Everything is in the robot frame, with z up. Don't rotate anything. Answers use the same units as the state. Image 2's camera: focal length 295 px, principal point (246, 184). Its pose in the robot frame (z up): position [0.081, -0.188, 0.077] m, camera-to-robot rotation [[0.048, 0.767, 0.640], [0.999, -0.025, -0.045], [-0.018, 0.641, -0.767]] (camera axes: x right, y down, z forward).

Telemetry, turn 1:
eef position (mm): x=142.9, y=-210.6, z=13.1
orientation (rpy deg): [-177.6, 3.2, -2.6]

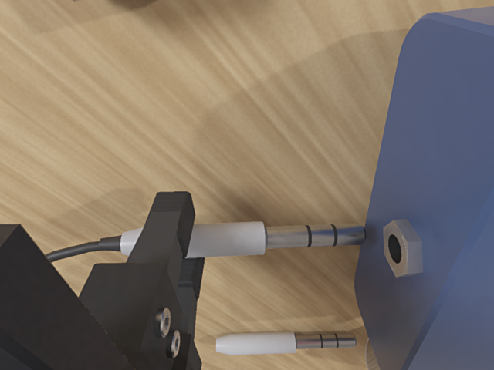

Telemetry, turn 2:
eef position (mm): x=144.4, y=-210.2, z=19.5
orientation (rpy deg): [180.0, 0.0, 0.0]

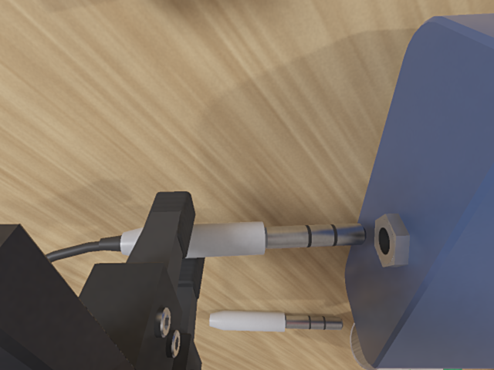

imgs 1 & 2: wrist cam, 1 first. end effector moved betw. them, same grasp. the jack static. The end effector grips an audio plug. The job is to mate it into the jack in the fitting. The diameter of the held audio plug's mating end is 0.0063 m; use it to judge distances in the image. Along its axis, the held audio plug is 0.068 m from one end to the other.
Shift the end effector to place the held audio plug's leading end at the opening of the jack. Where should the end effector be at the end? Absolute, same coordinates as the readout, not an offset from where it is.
x=137.9, y=-208.2, z=27.5
